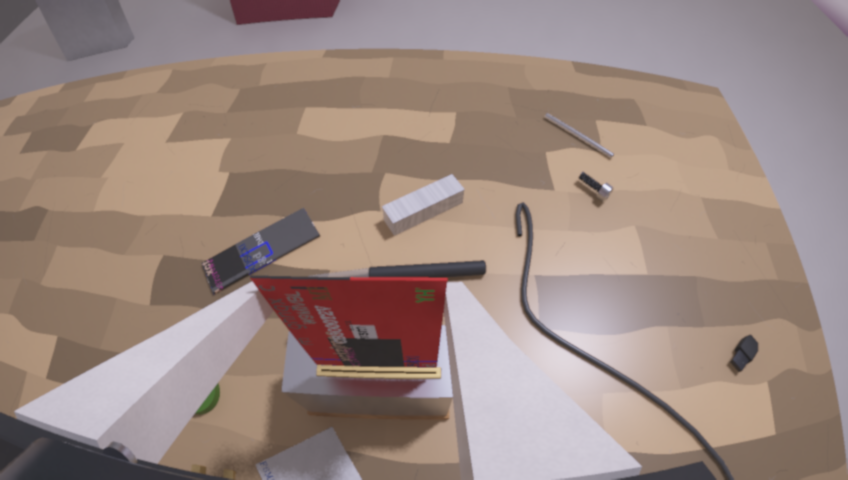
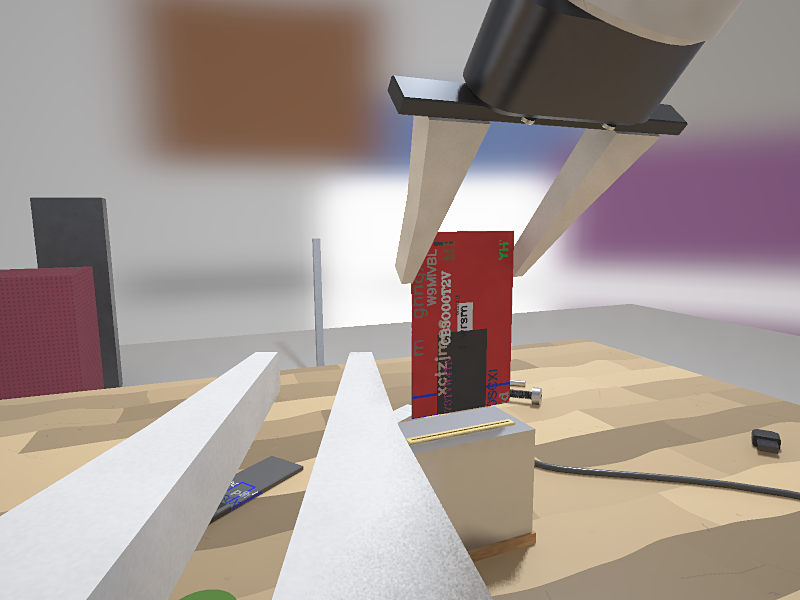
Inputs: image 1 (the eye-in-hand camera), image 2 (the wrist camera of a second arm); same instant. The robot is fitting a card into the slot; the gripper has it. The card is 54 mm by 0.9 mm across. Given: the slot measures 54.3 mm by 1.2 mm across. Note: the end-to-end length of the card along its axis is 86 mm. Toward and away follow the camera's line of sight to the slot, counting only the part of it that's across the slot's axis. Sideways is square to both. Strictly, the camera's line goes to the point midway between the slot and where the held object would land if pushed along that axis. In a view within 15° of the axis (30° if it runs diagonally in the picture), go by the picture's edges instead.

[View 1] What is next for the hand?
It's lined up and straight, so guide it straight in.
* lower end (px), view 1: (375, 366)
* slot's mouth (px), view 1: (377, 372)
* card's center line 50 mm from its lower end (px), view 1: (361, 326)
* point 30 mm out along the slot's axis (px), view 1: (370, 353)
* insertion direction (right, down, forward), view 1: [0.00, 0.53, 0.85]
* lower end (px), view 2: (462, 410)
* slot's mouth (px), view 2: (462, 430)
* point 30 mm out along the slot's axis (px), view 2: (462, 370)
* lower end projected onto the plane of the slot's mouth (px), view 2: (462, 430)
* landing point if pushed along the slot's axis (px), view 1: (378, 372)

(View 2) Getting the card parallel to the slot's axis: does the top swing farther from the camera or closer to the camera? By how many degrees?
0°
